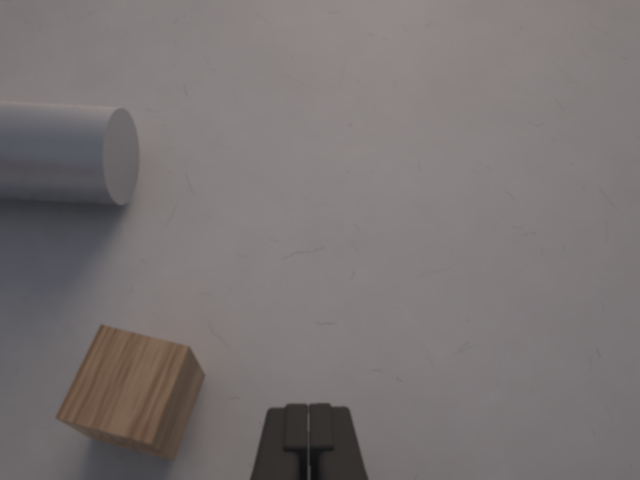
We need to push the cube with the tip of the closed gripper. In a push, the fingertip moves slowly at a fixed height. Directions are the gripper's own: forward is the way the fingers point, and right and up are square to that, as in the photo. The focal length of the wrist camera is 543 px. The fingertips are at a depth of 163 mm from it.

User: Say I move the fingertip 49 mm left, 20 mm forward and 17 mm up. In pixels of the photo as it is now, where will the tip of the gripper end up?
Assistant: [156, 351]

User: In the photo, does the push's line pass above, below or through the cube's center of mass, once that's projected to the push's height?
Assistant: Above it

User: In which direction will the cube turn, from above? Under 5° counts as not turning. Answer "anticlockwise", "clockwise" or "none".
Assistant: anticlockwise
